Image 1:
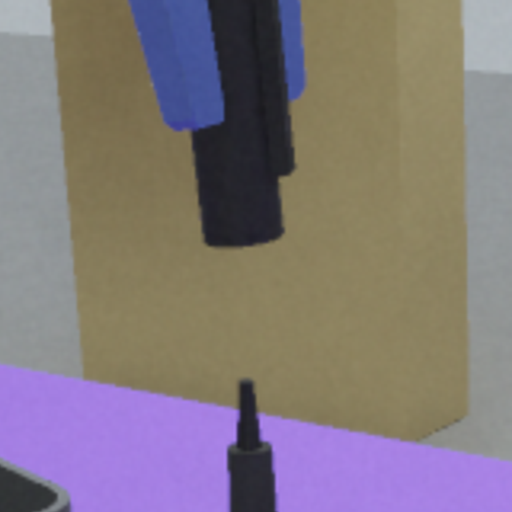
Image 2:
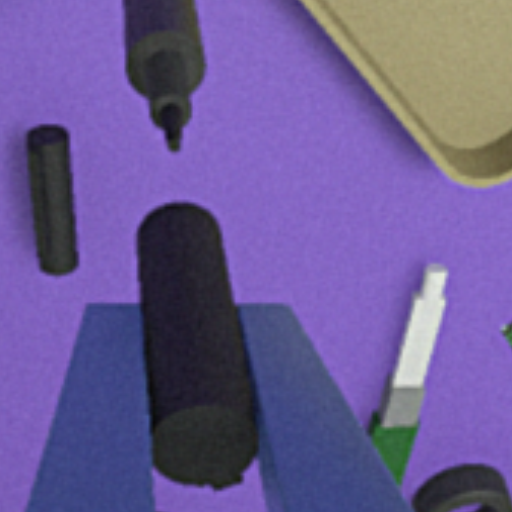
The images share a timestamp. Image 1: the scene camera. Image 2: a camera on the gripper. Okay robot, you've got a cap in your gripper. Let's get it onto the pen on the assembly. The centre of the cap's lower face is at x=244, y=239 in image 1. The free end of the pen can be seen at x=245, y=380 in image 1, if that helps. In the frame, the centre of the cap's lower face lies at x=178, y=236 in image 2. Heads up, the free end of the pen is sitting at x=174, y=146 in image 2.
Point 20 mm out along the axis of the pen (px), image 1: x=237, y=241
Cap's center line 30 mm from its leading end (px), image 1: x=219, y=14
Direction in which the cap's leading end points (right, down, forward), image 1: [0.11, 0.91, 0.39]
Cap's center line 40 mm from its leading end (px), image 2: x=202, y=436
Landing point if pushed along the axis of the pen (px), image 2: x=170, y=155
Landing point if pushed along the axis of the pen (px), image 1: x=252, y=383
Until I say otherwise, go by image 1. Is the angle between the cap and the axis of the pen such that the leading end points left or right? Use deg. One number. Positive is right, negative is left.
3.1
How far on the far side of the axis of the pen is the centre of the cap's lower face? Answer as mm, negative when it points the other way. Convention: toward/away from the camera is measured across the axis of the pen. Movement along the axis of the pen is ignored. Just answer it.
-1.4
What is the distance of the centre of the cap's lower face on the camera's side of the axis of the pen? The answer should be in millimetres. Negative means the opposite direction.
1.4
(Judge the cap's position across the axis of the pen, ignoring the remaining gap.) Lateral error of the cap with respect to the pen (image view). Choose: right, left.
Right
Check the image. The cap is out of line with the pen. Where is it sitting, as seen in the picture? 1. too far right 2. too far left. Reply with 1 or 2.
1
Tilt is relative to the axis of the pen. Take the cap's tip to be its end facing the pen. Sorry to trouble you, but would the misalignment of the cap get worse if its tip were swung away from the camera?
No
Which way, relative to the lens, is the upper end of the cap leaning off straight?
Away from the lens
